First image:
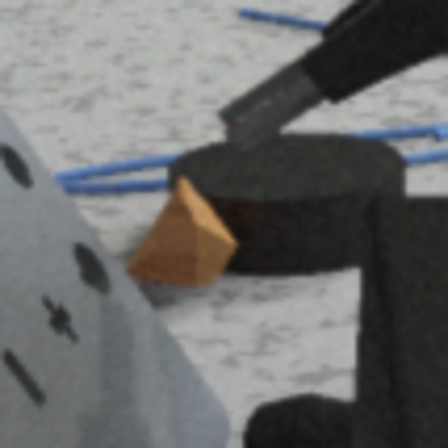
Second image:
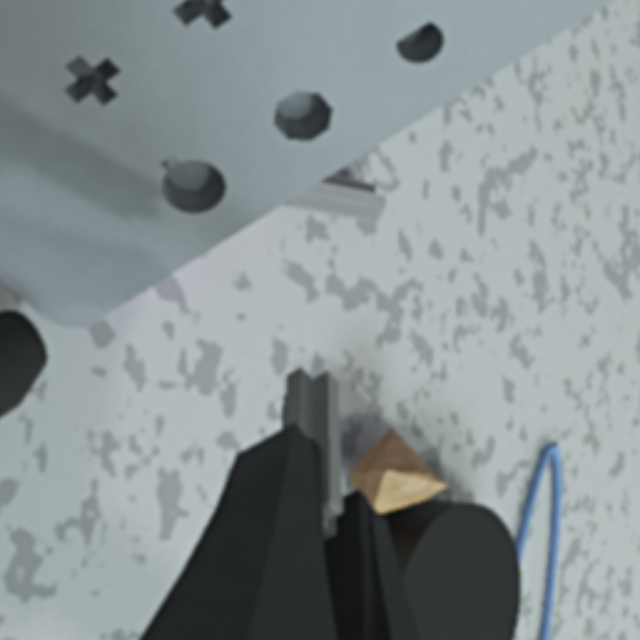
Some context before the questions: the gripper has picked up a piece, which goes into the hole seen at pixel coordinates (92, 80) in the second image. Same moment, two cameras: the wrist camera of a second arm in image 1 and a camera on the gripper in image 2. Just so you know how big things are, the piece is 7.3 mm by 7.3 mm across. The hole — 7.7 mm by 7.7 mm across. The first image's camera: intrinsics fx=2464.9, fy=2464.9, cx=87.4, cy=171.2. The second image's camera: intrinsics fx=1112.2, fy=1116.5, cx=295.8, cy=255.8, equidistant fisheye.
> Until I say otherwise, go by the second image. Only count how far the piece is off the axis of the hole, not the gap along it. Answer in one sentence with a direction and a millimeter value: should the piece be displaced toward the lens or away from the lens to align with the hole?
It should be displaced 32.6 mm toward the lens.

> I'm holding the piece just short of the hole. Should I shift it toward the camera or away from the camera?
I should shift it toward the camera.

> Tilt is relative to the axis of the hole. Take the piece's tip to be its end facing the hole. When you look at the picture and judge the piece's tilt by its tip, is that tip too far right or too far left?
The tip is too far right.

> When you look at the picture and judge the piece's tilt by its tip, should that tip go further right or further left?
The tip should go further left.

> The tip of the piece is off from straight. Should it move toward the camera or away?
toward

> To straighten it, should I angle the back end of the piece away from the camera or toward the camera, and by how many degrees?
Away from the camera, 7 degrees

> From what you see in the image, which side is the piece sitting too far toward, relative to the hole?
The right

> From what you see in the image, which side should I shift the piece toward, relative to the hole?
The left

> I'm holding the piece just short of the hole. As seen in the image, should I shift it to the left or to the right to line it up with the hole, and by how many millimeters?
To the left, 28.8 mm
